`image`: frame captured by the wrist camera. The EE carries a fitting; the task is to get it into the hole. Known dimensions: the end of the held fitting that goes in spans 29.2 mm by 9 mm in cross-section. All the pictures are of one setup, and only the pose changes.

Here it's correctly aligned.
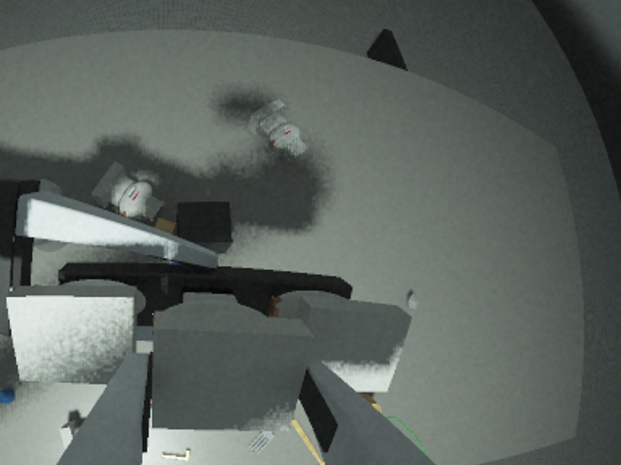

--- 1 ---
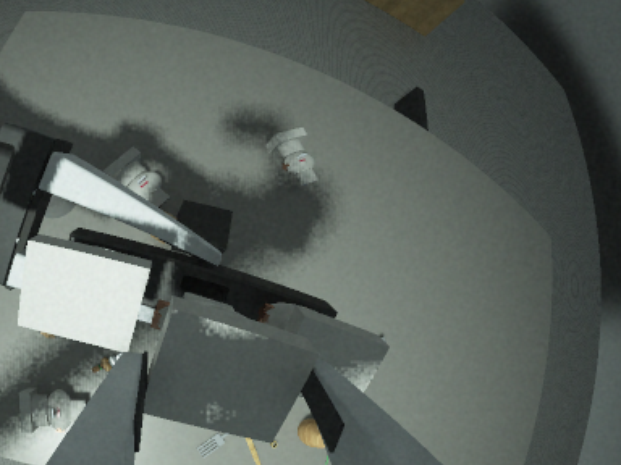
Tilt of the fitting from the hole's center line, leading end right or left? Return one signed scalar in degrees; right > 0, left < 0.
-1.2

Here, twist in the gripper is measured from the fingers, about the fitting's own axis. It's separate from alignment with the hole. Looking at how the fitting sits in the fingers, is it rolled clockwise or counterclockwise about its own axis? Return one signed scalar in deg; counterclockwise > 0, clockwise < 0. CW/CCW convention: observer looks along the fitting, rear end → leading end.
-14.9

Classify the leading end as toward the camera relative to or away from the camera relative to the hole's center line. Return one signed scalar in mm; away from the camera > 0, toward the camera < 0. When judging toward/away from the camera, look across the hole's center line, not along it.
2.9

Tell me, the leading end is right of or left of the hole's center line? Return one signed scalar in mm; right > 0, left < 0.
-1.5

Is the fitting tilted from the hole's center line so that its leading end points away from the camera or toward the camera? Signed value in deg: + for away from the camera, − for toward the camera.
2.2

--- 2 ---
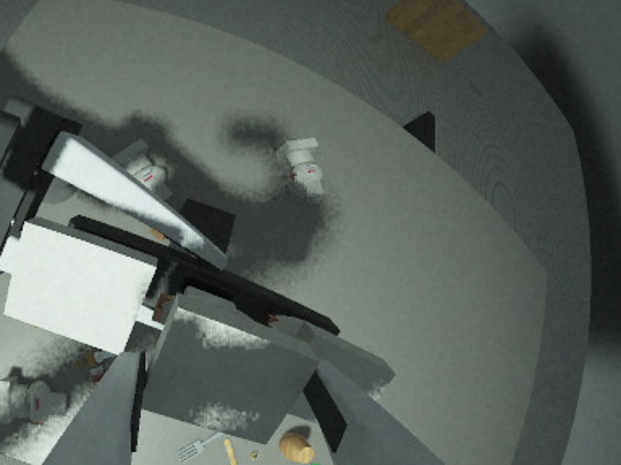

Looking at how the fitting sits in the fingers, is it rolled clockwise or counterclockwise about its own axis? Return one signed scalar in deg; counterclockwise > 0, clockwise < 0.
-18.5

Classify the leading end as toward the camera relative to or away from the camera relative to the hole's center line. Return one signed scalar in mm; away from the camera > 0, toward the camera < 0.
2.0

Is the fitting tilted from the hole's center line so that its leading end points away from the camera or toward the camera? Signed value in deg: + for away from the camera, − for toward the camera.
0.4

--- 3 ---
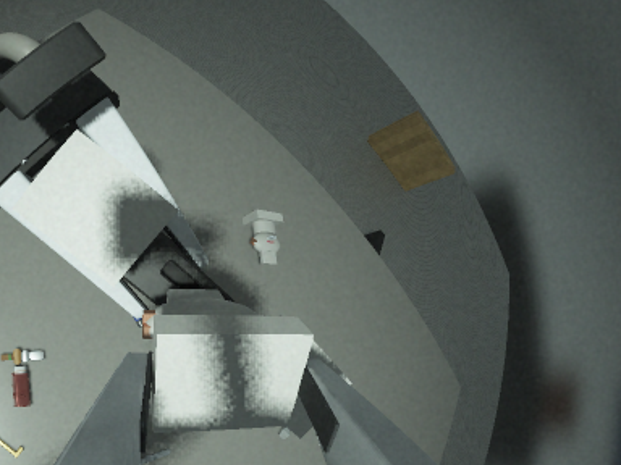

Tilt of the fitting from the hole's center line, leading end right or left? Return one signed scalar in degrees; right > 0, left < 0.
1.4

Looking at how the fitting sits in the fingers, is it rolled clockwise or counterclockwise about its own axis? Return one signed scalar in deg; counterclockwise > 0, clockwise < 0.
-0.8

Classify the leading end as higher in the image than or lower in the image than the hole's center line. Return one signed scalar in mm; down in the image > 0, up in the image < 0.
5.3

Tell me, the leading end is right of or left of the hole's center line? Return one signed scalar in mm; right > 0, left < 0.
1.5

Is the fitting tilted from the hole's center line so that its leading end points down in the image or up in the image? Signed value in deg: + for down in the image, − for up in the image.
-11.2

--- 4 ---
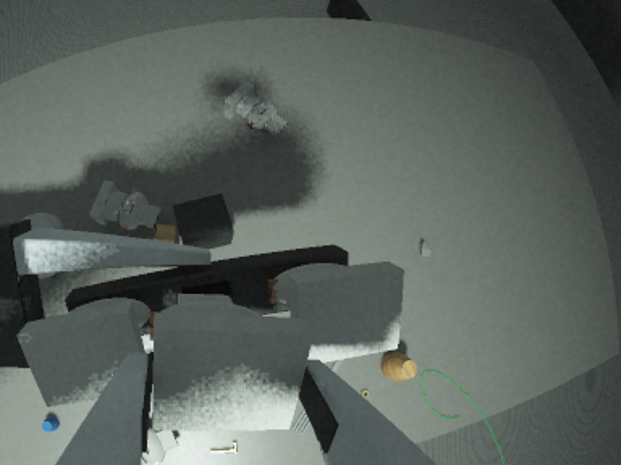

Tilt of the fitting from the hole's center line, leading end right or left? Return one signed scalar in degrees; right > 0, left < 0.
-2.2

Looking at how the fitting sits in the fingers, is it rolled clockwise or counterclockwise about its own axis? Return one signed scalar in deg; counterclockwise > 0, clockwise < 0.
0.0

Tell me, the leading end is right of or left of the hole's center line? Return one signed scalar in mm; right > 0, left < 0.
-3.8

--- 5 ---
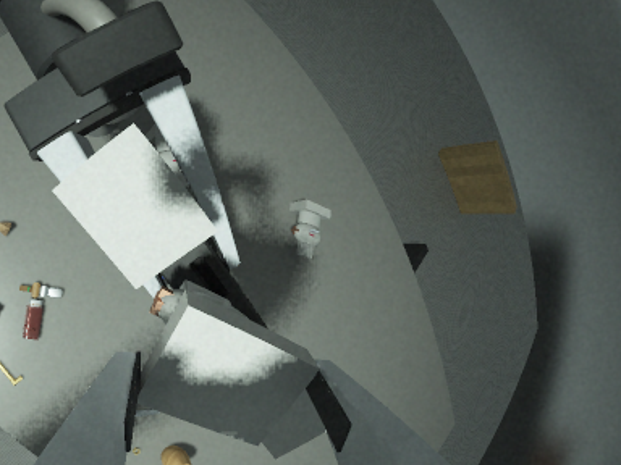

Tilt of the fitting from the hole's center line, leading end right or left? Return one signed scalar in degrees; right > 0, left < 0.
-0.6

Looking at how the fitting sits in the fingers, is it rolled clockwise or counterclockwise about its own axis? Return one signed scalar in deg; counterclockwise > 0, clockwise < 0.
-24.2

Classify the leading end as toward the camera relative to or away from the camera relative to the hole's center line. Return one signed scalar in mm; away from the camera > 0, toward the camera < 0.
1.6

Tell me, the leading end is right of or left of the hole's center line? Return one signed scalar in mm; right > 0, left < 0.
-5.8

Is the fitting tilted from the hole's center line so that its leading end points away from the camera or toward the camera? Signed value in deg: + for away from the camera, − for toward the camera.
-1.6

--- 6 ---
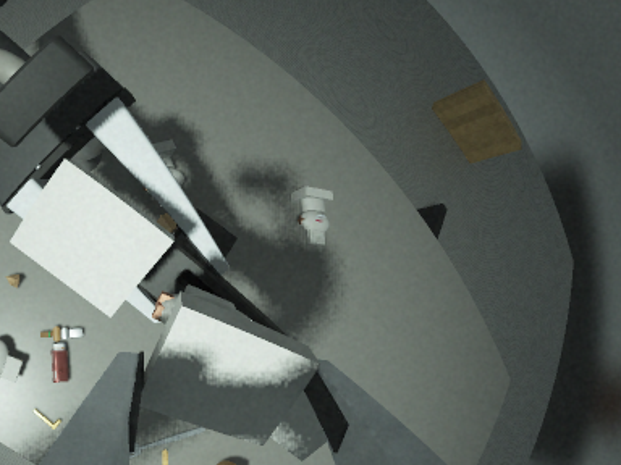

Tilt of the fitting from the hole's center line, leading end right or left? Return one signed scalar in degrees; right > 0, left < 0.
-0.7

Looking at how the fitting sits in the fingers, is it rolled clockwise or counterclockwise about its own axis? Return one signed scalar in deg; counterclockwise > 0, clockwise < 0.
-20.7

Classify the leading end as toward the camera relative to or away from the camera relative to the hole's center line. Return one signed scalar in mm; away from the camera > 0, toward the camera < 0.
2.7

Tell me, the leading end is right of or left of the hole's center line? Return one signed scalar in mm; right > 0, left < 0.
3.0

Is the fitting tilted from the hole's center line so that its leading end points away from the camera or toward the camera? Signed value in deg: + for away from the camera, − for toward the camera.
-2.6

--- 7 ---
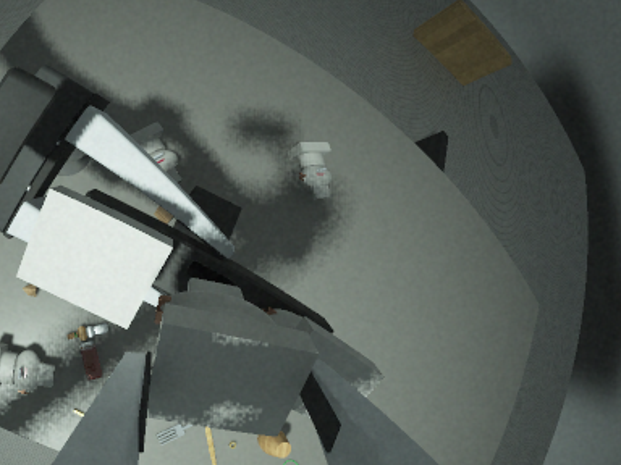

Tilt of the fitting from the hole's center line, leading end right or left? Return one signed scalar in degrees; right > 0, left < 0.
1.8

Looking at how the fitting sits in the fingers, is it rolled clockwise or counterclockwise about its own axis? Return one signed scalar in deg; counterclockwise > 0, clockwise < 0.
-8.4

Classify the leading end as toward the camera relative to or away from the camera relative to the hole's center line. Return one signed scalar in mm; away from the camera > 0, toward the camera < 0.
0.0

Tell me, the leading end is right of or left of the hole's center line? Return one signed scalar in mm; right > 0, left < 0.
0.0

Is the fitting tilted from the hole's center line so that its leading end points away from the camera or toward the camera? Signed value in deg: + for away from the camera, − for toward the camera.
-2.4
